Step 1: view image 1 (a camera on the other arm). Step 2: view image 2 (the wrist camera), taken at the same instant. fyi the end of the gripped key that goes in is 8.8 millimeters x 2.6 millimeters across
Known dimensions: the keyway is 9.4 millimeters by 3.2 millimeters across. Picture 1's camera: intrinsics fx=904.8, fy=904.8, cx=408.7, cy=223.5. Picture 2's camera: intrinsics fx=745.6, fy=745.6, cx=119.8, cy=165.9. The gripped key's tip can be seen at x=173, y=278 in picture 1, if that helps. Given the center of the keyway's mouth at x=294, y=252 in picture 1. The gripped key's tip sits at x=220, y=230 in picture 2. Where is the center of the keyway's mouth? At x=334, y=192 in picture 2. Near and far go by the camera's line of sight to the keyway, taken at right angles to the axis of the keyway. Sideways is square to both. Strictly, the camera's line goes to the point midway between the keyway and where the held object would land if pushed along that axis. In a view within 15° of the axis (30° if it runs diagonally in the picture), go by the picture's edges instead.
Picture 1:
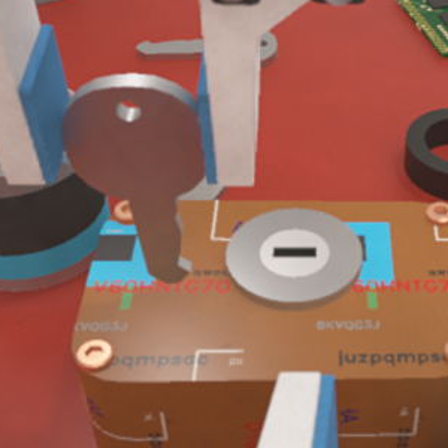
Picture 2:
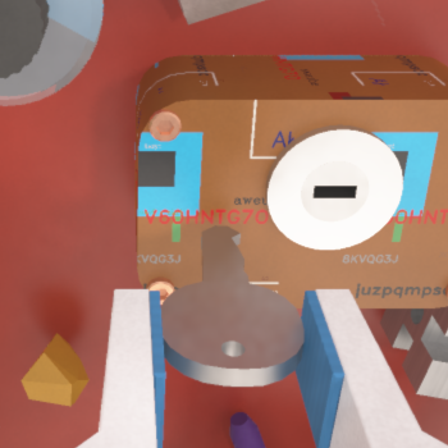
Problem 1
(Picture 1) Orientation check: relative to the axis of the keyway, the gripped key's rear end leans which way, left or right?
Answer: left

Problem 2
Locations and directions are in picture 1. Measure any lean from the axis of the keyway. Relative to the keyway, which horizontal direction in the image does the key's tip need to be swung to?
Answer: Left

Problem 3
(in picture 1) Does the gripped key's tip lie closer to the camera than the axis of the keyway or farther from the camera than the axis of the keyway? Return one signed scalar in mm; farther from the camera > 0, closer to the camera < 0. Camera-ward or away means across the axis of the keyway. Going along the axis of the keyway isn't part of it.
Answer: -6

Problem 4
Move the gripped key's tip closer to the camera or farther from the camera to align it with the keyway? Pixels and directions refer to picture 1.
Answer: farther
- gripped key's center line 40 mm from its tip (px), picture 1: x=132, y=118
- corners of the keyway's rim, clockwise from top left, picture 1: x=273, y=247, x=316, y=247, x=316, y=257, x=272, y=257
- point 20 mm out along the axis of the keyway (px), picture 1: x=293, y=180
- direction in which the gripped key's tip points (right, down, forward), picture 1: [0.00, 0.74, 0.67]
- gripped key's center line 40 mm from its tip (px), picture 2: x=231, y=346
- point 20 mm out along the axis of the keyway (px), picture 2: x=361, y=238
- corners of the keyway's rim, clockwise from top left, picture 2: x=314, y=185, x=357, y=185, x=355, y=198, x=312, y=198
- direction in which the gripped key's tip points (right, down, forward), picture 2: [0.08, -0.42, 0.90]
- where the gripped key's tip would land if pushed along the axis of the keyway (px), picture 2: x=220, y=228
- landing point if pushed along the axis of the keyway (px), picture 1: x=174, y=282
